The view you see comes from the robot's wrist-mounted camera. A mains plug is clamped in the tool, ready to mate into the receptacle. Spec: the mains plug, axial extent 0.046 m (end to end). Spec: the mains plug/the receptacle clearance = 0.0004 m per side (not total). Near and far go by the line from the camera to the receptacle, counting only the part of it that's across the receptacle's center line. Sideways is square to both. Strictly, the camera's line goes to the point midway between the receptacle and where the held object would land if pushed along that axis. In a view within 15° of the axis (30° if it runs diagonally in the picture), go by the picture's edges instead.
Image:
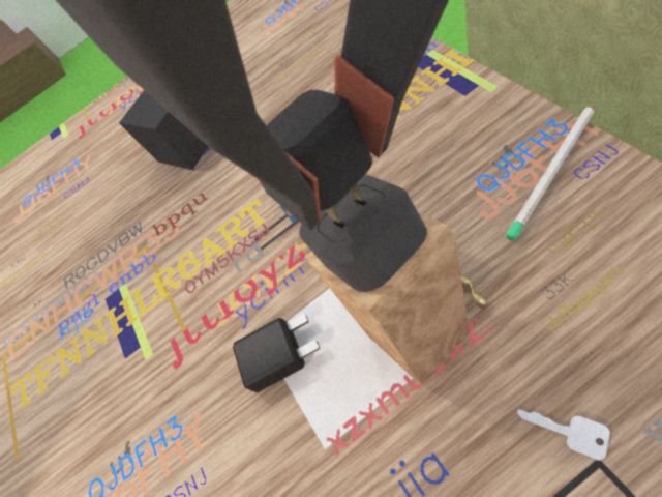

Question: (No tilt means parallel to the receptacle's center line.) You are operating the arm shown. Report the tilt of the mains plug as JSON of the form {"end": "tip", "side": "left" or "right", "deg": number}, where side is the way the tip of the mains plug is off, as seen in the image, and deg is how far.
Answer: {"end": "tip", "side": "left", "deg": 5}

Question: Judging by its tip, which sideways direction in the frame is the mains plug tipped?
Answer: Left

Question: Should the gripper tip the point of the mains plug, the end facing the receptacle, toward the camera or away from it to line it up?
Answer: Toward the camera

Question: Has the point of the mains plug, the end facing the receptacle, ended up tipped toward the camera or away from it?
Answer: Away from it

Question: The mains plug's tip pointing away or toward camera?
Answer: away
